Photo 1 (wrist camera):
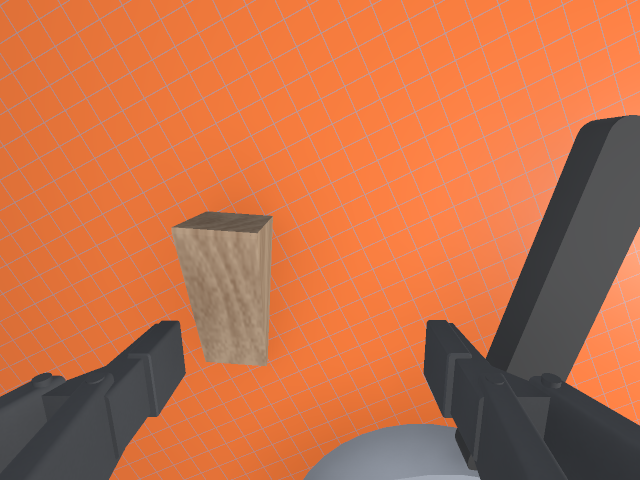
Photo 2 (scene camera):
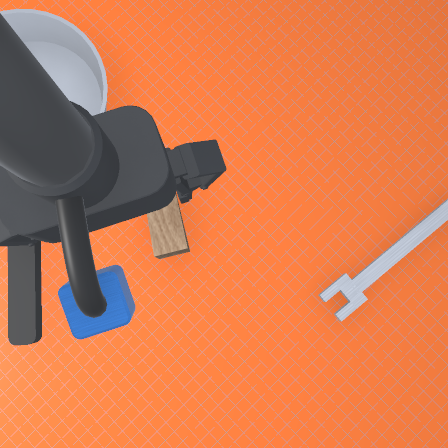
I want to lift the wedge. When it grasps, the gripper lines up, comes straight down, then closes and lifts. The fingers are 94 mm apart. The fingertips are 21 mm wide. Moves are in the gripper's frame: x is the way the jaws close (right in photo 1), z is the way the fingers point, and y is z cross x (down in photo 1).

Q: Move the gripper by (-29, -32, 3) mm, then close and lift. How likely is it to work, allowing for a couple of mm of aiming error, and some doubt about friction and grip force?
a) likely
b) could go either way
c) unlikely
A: a

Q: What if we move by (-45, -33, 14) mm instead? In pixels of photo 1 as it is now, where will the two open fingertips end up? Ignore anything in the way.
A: (80, 257) and (308, 256)

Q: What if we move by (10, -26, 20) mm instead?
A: (219, 268) and (440, 266)

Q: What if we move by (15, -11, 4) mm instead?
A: (222, 317) and (462, 316)

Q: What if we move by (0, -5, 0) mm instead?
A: (183, 337) and (426, 336)
